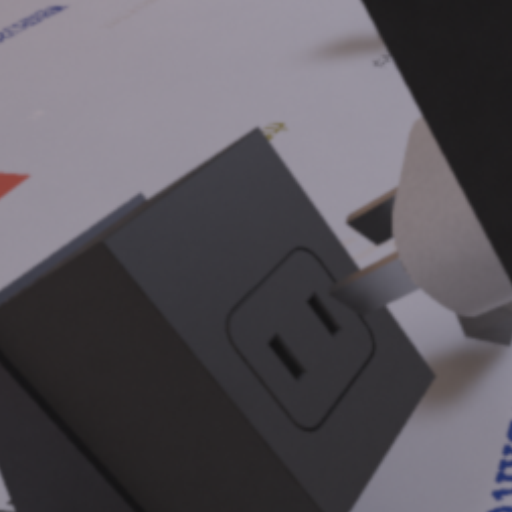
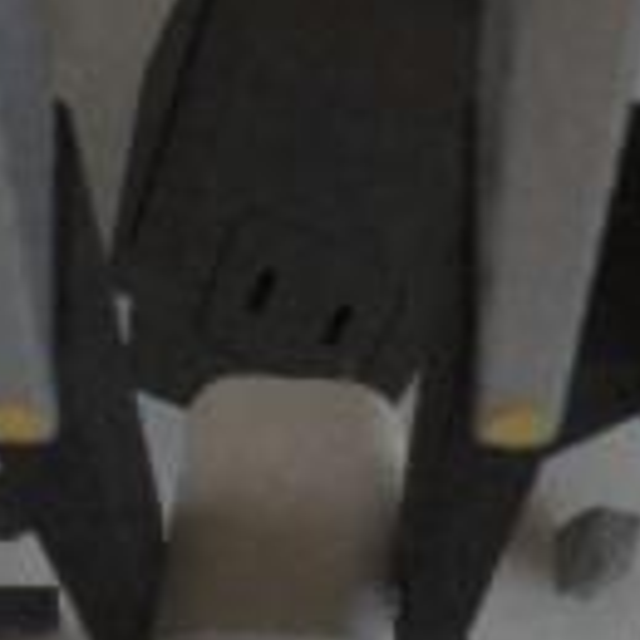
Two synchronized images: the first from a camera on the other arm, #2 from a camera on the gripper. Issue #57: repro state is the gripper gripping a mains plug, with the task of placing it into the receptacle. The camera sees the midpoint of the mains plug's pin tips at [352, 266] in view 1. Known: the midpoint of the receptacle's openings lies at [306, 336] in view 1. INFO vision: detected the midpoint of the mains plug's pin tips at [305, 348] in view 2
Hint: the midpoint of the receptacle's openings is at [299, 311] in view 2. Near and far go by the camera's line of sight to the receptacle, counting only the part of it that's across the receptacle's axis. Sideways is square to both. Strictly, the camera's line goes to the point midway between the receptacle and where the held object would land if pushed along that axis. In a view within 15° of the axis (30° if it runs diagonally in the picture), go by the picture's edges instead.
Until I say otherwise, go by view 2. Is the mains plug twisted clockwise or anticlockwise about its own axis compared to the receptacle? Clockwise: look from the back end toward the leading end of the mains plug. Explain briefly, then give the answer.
Across its leading end, its midline runs from [255, 345] to [355, 350]
Matched to the receptacle, that would run from [259, 324] to [350, 371]
So it's rolled about 25° anticlockwise
Answer: anticlockwise
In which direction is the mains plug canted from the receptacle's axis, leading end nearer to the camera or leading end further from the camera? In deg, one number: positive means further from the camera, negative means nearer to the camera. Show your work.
Leading end at [305, 348]
50 mm back along its center line: [276, 611]
If it were straight, that would be at [301, 634]
The difference has a component of 20.4 px nearer to the camera
At about 5.74 px/mm, that's 20.4 / 5.74 = 3.6 mm
Its back end leans asin(3.6 / 50) = 4° that way, so its leading end points further from the camera
Answer: +4
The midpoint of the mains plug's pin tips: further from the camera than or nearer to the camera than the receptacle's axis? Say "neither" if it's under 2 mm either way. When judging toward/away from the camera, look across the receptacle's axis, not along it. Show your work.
View 2: leading end at [305, 348], receptacle at [299, 311]
View 1: leading end at [352, 266], receptacle at [306, 336]
Let g be the gap along the axis, d the offset away from view 2's camera, and s the offset to the right in view 2
s ≈ 1.0 mm
In view 2 it looks 4.3 mm out along the axis: 0.6 g + 0.8 d = 4.3
In view 1 it looks -6.2 mm across the axis (down is positive): 0.76 d - 0.65 s = -6.2
Solving: g = 16.9 mm, d = -7.3 mm
Answer: nearer
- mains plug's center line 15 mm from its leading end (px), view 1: [426, 227]
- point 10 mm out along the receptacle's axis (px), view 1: [352, 314]
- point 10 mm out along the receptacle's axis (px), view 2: [298, 359]
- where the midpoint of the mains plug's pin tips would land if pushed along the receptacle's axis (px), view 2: [306, 262]
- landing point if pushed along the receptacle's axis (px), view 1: [272, 306]
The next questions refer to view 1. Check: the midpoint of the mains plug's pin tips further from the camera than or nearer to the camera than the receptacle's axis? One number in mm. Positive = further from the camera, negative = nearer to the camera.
-3.8
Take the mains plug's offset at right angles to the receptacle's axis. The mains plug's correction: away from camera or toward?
Away from the camera.
